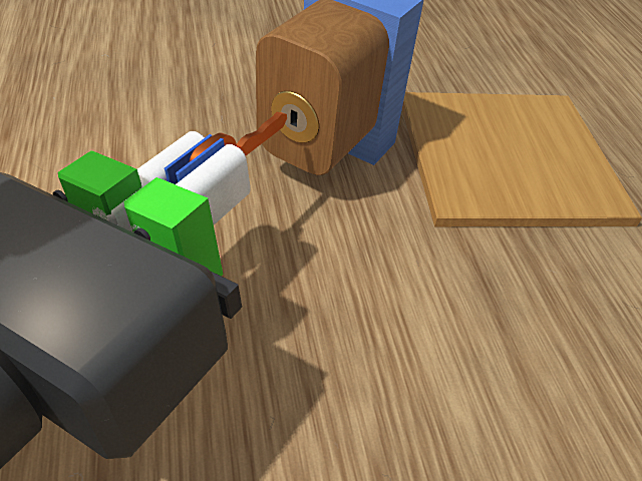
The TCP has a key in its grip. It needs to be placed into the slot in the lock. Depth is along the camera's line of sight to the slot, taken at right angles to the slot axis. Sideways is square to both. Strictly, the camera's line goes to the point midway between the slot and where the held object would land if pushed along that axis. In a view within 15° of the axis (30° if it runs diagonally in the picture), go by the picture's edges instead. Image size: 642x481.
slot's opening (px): (293, 118)
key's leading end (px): (284, 115)
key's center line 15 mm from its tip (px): (261, 132)
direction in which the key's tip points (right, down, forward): [0.54, -0.56, 0.63]
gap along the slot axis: 8.1 mm
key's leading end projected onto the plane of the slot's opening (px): (295, 106)
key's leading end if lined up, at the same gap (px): (282, 127)

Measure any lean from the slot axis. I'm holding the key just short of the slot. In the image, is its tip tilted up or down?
Down

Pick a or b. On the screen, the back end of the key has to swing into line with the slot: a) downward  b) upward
a

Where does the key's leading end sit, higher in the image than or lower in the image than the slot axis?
higher

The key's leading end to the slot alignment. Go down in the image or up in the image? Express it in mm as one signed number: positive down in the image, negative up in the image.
3.3

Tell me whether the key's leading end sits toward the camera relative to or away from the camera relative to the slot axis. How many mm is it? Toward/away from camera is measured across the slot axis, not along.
5.3 mm toward

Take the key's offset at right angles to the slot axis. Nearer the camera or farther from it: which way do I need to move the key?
Farther from it.

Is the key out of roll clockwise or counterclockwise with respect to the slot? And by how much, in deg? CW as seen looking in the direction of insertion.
7 deg counterclockwise
